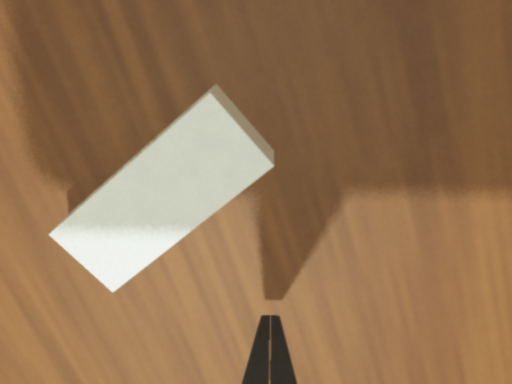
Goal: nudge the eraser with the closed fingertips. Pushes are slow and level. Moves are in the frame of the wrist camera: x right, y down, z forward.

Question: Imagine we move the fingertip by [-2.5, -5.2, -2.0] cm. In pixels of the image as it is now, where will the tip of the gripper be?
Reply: [170, 129]

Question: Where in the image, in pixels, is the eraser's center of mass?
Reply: [162, 192]

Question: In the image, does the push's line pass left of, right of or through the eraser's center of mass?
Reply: Right of it

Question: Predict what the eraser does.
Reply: It slides, and turns counterclockwise by about 40° (seen from above).
